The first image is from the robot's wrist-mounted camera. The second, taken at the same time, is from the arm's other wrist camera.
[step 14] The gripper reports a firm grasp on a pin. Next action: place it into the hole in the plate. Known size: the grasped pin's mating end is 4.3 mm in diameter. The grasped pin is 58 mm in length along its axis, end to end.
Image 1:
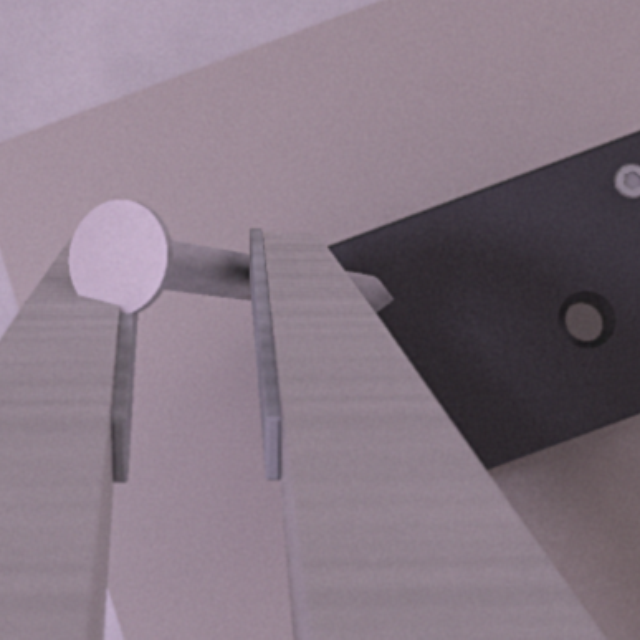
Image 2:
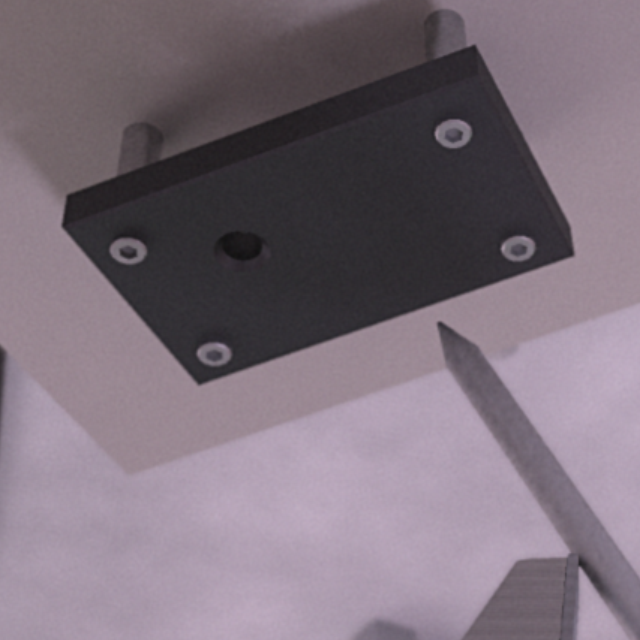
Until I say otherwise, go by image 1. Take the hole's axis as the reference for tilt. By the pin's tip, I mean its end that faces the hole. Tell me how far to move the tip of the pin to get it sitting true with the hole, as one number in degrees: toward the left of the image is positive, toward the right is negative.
22°

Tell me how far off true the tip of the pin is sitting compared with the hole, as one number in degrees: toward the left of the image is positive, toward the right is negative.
-22°

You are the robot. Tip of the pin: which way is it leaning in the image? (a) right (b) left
a

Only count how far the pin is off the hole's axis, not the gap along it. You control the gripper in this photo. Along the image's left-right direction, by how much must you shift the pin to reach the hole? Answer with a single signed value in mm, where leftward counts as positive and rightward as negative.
-22.7 mm

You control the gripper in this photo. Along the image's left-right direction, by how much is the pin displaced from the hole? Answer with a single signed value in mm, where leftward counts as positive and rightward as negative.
+22.7 mm

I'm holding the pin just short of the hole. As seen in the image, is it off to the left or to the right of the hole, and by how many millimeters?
To the left, 22.7 mm

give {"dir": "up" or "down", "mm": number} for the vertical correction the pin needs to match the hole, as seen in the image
{"dir": "down", "mm": 1.4}

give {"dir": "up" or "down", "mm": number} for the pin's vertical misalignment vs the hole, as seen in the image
{"dir": "up", "mm": 1.4}

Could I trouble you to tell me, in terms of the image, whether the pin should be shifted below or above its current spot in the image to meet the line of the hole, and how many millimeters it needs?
Below, 1.4 mm
